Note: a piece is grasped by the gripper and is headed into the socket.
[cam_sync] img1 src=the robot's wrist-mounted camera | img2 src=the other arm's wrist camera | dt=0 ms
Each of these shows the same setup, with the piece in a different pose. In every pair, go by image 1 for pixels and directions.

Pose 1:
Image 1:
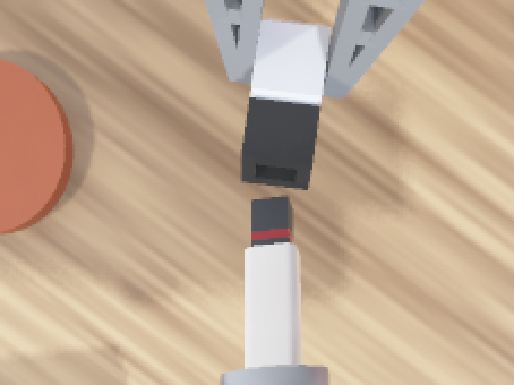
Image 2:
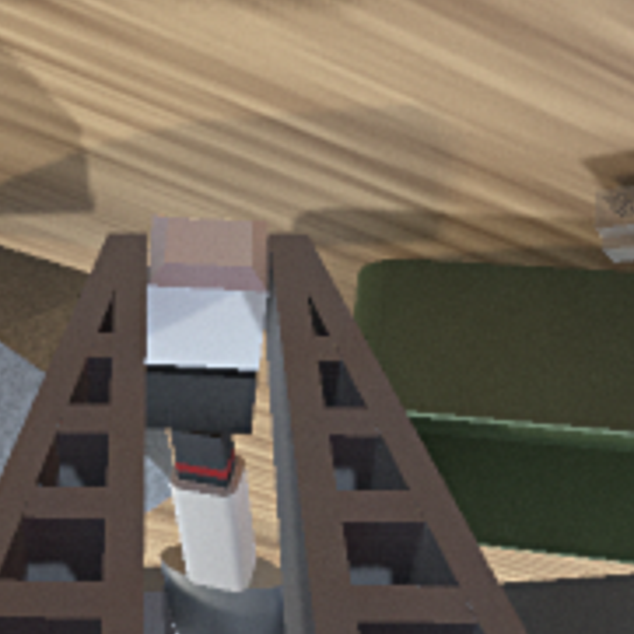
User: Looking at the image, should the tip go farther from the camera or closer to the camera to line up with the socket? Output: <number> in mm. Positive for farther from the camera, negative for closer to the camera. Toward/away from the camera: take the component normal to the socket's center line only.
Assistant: -0.2
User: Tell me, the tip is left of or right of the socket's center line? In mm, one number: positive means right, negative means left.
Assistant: +0.1

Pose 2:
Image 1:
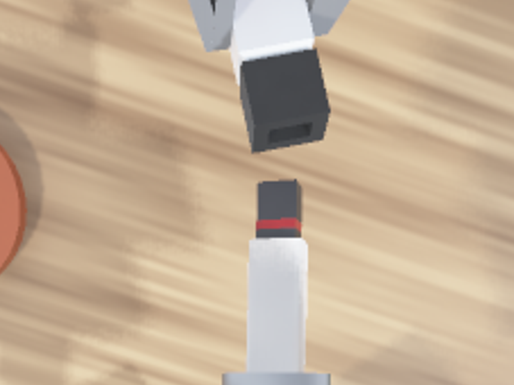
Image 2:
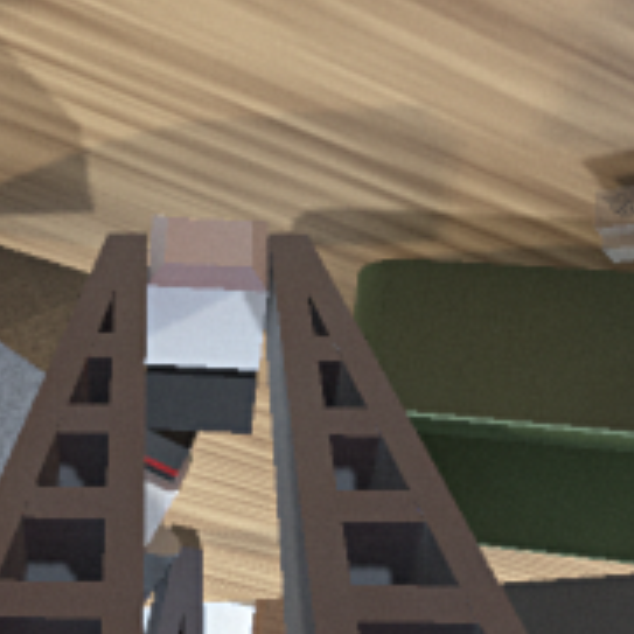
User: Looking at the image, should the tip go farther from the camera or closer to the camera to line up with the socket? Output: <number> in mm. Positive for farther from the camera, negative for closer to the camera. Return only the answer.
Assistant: -0.4
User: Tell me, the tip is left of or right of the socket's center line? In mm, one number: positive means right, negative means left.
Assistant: -2.9
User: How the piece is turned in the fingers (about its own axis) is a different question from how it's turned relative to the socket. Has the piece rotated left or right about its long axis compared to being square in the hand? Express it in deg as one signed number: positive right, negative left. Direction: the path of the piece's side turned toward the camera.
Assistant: -17
